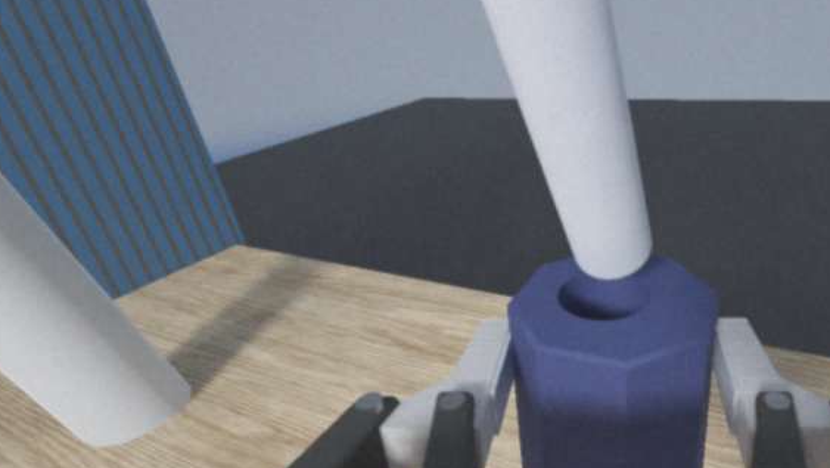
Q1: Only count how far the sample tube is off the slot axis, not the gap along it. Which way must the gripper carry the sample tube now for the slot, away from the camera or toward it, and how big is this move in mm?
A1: Toward the camera, 1 mm.

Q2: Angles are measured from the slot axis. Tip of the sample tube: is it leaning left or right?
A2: Right.

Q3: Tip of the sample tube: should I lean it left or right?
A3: Left.

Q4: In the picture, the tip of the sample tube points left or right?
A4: right

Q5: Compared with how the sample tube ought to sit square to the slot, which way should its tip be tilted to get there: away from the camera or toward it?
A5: Toward it

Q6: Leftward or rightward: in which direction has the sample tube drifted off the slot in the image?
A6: Rightward
